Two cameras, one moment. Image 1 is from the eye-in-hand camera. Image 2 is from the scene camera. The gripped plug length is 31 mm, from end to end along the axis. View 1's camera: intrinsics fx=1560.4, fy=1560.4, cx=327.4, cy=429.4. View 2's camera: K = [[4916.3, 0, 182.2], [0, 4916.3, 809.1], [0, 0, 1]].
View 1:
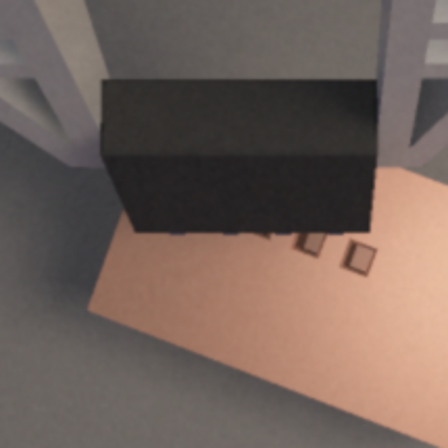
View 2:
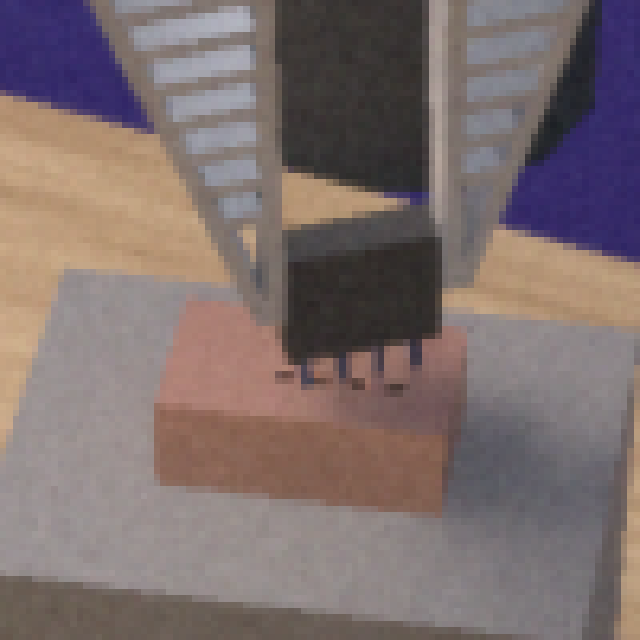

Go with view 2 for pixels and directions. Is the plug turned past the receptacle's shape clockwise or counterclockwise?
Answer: counterclockwise
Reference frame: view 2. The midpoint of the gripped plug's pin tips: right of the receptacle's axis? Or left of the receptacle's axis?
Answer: right
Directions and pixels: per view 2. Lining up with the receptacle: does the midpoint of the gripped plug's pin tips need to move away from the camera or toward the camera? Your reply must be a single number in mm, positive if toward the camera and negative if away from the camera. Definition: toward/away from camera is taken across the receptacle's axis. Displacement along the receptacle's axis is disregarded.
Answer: 0
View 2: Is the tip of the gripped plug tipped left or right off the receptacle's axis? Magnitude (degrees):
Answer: right, 2°
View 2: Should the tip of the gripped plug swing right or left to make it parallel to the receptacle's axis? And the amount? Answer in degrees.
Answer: left, 2°
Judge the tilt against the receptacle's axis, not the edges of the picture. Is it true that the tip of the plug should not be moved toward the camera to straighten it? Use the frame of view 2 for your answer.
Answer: No
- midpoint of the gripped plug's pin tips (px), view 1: (257, 227)
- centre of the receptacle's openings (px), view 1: (285, 229)
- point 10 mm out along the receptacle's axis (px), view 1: (271, 226)
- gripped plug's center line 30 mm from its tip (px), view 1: (239, 120)
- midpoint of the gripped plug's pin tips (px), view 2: (360, 373)
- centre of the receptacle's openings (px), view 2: (341, 380)
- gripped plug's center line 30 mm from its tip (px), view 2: (356, 237)
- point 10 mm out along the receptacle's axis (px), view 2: (342, 323)
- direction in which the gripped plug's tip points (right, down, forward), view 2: [0.05, 0.52, 0.85]
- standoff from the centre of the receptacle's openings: 1 mm
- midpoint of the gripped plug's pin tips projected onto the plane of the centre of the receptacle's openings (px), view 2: (360, 379)
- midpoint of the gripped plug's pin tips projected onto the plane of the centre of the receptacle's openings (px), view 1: (258, 227)
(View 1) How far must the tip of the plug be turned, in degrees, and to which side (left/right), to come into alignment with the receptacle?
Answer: 5 degrees, right
